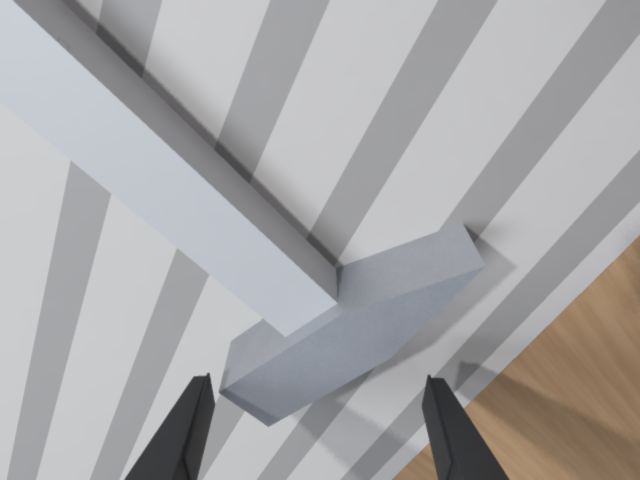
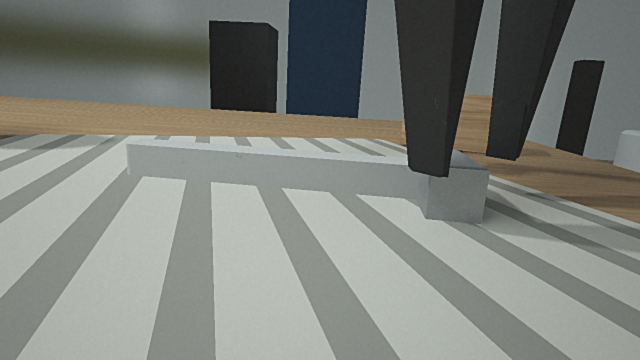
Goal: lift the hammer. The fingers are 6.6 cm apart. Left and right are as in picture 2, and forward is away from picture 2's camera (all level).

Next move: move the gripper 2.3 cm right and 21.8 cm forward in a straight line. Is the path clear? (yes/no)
no
